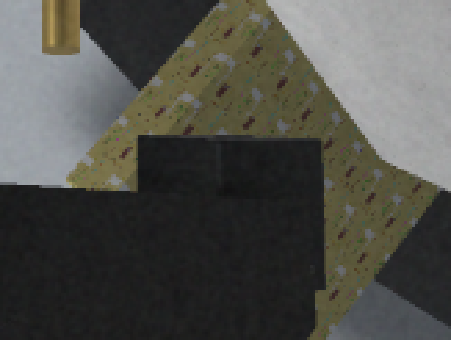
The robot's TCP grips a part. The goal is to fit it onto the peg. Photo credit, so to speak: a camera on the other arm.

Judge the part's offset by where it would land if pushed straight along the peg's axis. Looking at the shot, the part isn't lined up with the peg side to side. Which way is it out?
Right

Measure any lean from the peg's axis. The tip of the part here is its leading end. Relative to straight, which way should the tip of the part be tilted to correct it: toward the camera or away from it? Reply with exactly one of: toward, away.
away
